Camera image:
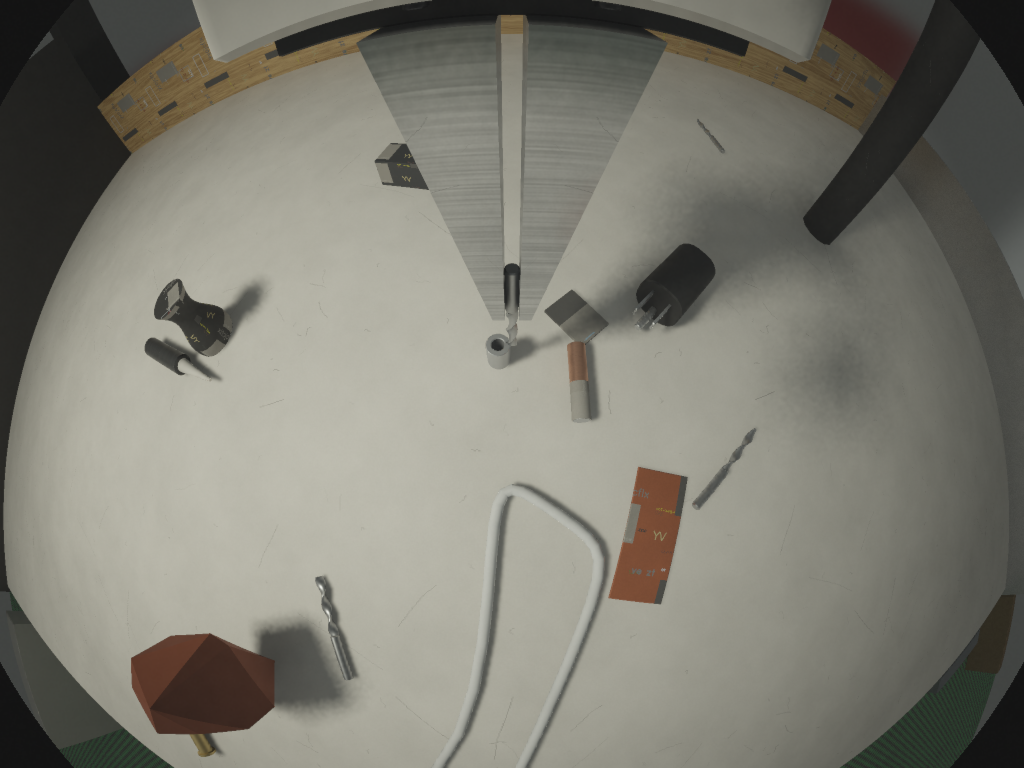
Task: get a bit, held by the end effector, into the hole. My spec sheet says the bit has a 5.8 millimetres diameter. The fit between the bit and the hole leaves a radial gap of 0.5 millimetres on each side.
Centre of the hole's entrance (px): (497,344)
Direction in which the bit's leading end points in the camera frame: [0.00, 0.32, 0.95]
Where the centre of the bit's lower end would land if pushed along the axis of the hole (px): (511,344)
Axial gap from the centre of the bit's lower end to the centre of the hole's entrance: 1.3 mm
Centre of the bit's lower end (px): (511,343)
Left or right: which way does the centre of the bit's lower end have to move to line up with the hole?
Left
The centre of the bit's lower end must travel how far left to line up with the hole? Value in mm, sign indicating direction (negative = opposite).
7.1
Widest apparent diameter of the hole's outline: 13 px
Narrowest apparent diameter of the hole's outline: 12 px
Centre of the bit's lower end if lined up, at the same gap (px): (497,343)
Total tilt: 0°
